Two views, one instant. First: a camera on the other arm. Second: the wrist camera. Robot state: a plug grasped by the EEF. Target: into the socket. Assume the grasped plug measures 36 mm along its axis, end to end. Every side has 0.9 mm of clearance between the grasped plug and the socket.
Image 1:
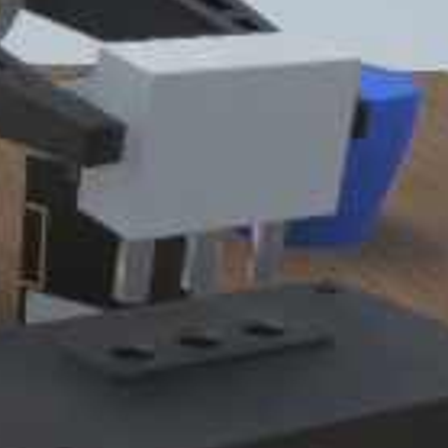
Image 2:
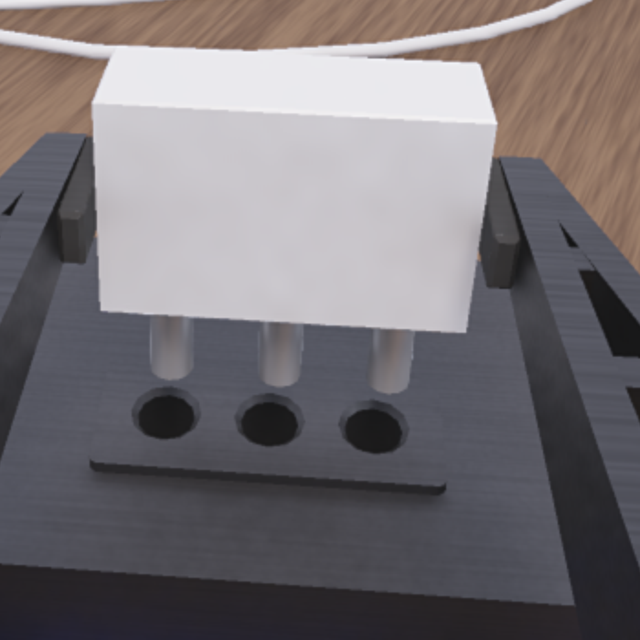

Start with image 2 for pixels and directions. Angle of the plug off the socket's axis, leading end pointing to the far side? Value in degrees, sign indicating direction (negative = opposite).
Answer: -7

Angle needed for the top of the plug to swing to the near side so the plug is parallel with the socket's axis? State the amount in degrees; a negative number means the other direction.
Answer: 7
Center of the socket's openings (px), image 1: (198, 338)
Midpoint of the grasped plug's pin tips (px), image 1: (197, 286)
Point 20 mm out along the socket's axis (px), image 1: (208, 206)
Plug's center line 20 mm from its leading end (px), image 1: (217, 156)
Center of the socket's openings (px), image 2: (269, 419)
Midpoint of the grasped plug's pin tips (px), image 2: (279, 372)
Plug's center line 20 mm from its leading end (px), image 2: (287, 220)
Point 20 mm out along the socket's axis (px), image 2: (276, 290)
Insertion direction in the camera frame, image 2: [-0.02, 0.82, 0.57]
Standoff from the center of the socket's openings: 8.0 mm
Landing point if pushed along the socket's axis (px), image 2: (276, 421)
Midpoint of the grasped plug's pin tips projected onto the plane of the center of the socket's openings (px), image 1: (193, 339)

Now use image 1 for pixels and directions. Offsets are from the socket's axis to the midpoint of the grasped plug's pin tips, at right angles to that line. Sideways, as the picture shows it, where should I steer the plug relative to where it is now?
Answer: Further right
